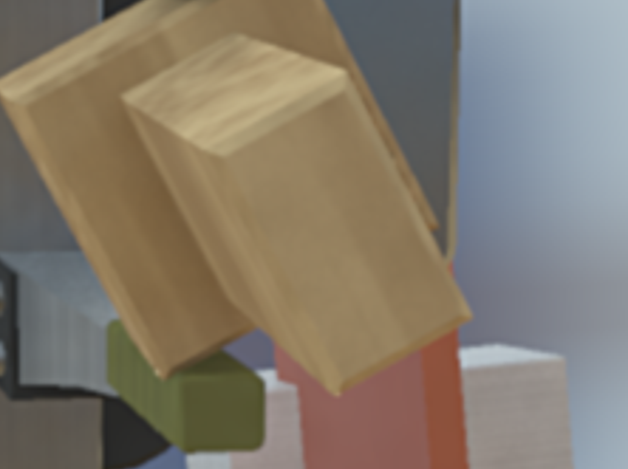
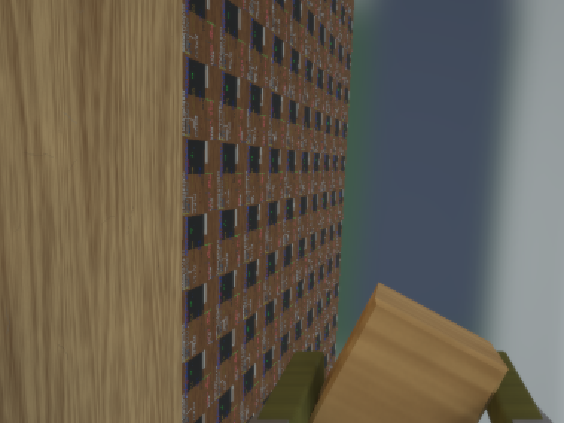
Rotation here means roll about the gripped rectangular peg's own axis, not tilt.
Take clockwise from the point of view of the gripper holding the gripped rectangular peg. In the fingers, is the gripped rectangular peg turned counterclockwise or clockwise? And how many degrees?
Clockwise, 28°
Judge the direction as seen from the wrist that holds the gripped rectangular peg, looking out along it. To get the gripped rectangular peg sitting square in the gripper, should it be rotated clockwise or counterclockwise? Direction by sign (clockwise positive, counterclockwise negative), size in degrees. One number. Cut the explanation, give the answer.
-28
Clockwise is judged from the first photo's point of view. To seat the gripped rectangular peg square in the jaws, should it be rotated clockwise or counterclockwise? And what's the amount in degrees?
Clockwise, 28°
